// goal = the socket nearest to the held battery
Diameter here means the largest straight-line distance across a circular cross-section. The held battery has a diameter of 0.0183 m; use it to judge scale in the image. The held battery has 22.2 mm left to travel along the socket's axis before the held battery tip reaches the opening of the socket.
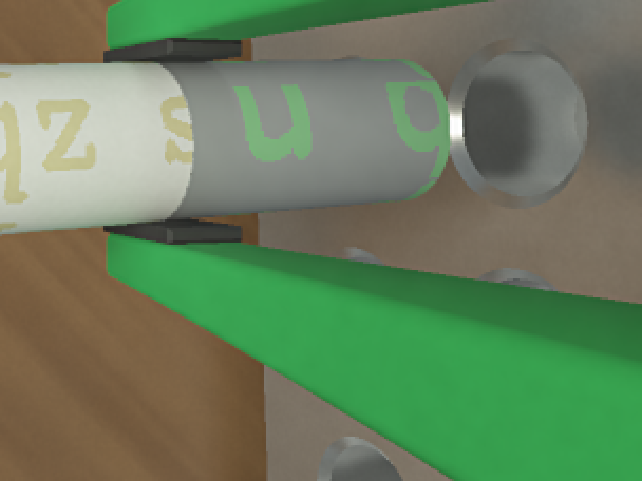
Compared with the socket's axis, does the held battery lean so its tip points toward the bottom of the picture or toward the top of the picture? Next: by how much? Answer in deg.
0.0°
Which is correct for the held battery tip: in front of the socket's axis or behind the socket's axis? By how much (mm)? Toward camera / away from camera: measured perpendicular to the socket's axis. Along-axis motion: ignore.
1.9 mm in front
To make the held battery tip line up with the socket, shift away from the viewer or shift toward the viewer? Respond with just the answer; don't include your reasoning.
away
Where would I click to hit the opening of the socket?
[511, 123]
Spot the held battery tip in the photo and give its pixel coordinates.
[398, 129]
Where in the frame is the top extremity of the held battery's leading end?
[394, 59]
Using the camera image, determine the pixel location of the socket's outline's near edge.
[576, 120]
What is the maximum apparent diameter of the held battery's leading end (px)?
142
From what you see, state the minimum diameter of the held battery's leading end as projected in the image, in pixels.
104
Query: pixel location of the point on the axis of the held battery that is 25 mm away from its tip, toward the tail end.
[236, 137]
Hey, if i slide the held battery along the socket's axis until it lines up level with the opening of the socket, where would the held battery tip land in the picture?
[522, 123]
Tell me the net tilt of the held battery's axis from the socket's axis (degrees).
0.0
